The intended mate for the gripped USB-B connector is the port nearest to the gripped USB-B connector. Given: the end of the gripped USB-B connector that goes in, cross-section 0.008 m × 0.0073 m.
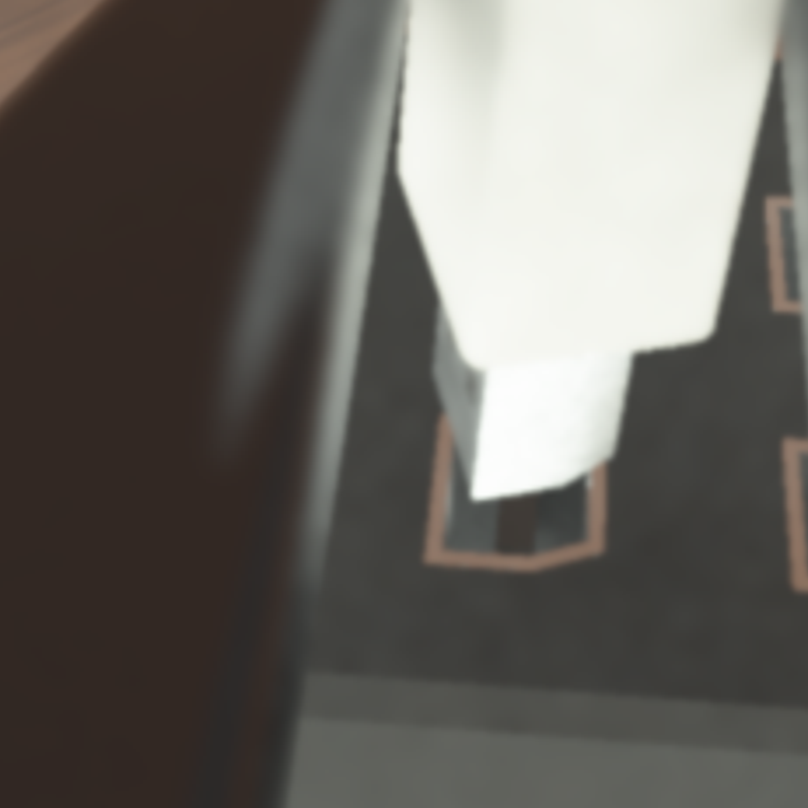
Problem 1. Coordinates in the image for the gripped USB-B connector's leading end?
[524, 426]

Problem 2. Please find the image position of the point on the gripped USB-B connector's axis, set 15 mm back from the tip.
[555, 202]

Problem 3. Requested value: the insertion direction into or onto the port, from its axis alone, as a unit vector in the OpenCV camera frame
[-0.04, 0.77, 0.64]

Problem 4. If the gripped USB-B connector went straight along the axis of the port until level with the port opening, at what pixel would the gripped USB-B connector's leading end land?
[513, 575]

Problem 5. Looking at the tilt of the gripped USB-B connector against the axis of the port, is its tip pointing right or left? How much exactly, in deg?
3° left

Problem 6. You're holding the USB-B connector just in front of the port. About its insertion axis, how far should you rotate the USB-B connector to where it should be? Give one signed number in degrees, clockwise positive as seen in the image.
+19°

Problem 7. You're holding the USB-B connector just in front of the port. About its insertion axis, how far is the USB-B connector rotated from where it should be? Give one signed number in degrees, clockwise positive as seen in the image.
-19°

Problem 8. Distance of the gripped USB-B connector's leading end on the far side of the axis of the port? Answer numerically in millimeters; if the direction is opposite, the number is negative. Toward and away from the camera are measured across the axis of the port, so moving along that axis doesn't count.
-6

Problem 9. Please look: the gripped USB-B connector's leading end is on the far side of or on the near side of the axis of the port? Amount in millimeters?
6 mm to the near side
